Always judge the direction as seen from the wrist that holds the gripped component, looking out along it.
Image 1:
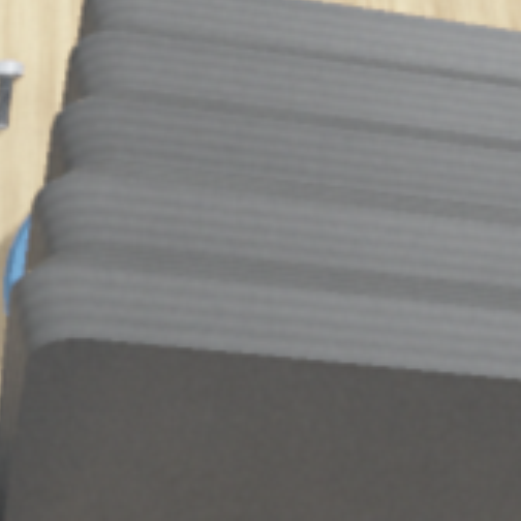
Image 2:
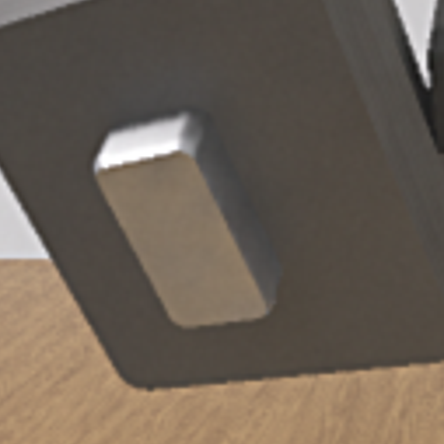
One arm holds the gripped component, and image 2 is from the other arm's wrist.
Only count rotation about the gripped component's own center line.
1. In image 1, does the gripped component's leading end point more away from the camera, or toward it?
away
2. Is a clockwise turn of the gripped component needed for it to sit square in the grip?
no
